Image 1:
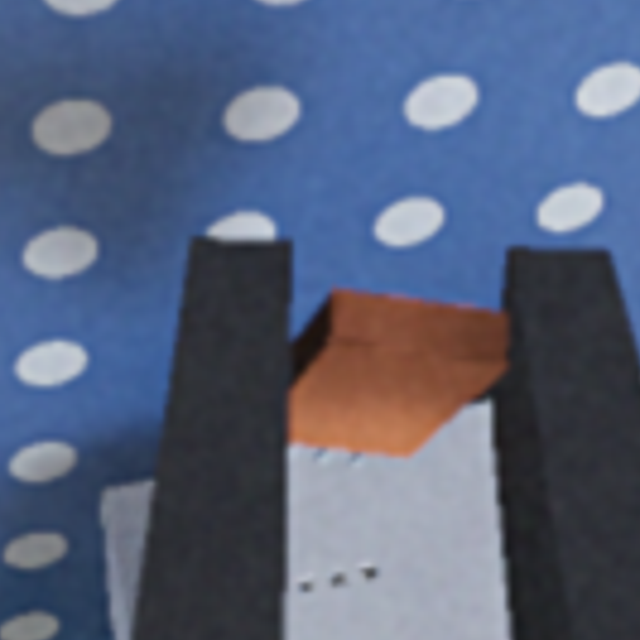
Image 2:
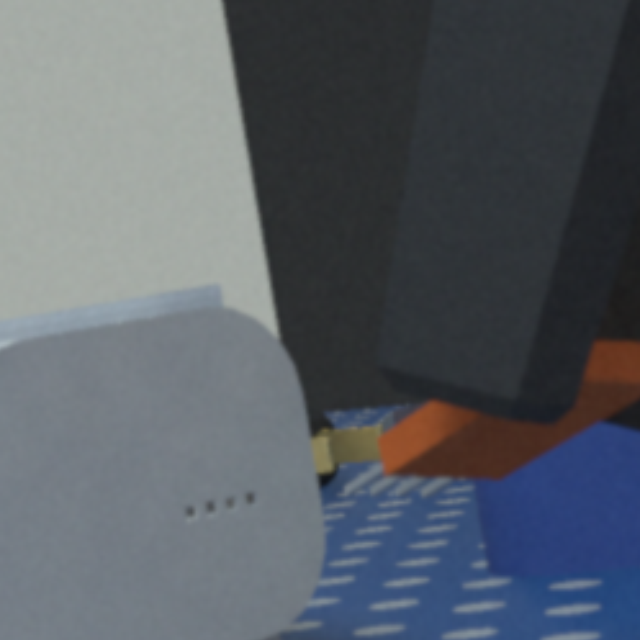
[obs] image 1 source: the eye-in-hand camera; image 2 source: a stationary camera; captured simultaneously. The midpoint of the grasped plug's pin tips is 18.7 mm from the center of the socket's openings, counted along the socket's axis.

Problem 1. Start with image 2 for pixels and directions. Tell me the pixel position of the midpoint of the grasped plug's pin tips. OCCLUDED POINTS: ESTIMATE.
[386, 492]

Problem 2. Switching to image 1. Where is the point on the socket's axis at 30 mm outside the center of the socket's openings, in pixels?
[338, 356]

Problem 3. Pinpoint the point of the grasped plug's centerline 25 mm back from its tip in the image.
[402, 348]

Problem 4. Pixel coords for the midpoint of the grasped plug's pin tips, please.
[304, 455]

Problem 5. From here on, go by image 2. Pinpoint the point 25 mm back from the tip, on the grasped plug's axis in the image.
[561, 381]

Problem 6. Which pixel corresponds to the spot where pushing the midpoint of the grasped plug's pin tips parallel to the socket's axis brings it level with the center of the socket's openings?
[238, 500]

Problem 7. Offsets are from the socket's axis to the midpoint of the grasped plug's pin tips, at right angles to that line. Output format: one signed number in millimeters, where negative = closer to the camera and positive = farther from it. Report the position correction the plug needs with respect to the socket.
-2.1

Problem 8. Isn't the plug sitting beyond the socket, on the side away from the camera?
Yes

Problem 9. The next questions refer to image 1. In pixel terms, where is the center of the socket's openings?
[322, 581]

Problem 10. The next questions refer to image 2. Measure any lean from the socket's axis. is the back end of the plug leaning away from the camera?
no

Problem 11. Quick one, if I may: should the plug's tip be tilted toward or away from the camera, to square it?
Toward

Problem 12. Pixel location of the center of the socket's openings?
[222, 505]

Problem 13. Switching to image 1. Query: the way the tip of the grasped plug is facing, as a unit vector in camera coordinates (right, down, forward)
[-0.31, 0.38, 0.87]

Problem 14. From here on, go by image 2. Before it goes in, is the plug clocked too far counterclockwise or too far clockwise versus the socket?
clockwise

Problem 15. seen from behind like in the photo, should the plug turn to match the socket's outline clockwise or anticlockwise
anticlockwise

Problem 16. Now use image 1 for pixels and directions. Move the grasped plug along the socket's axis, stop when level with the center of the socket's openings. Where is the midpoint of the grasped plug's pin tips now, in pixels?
[296, 587]

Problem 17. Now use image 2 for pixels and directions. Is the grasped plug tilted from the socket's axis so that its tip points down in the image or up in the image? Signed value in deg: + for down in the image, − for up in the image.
19

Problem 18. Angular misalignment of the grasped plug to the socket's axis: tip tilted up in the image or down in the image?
down

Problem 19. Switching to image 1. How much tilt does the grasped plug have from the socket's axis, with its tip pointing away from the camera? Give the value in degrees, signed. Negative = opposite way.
17
